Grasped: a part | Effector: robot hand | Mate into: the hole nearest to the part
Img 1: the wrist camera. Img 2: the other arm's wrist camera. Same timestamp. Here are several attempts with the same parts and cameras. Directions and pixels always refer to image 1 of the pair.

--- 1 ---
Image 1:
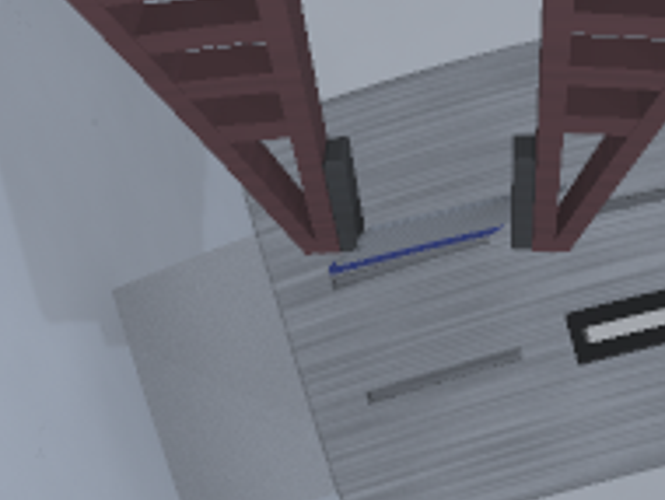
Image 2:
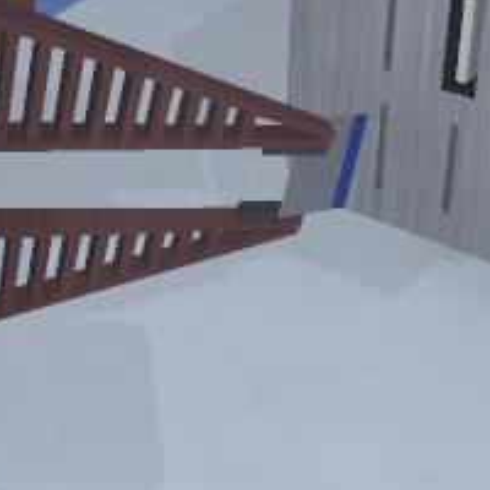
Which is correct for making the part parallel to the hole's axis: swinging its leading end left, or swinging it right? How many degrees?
Right, 18.9°
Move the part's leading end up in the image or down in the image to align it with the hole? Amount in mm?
0.0 mm
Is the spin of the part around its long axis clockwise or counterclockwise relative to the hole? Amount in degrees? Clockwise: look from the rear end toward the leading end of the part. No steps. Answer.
Clockwise, 0.6°
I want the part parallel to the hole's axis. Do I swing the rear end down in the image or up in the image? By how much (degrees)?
Down, 5.2°
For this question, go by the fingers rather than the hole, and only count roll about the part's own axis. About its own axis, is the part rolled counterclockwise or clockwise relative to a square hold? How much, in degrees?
Counterclockwise, 16.8°

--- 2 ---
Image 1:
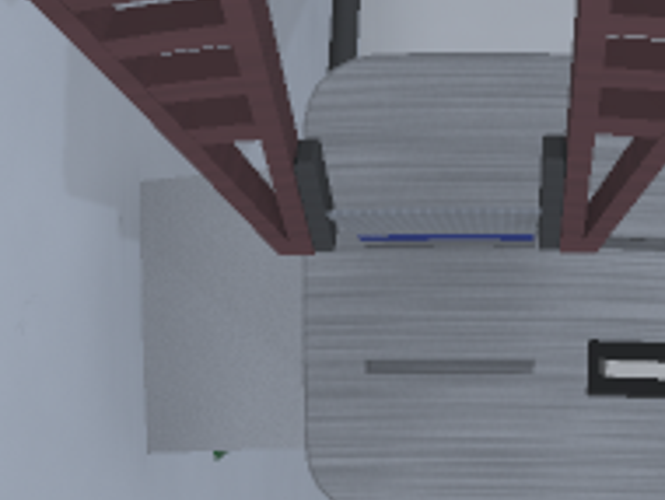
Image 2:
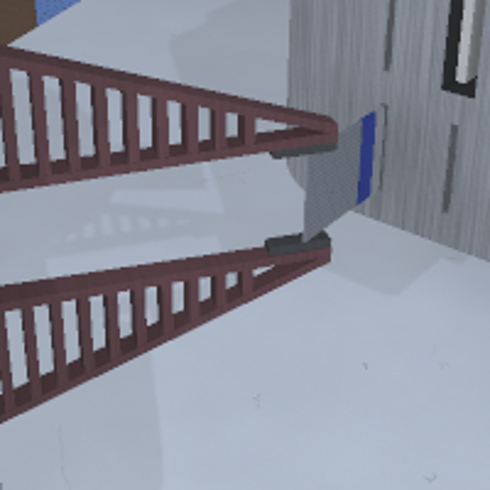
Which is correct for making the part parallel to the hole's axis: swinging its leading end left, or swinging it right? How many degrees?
0.0°
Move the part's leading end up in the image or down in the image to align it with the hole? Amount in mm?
0.0 mm
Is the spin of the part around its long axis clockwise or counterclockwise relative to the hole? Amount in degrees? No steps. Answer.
0.0°
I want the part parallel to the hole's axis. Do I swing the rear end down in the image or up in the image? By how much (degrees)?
0.0°
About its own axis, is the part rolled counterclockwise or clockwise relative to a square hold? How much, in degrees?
0.0°
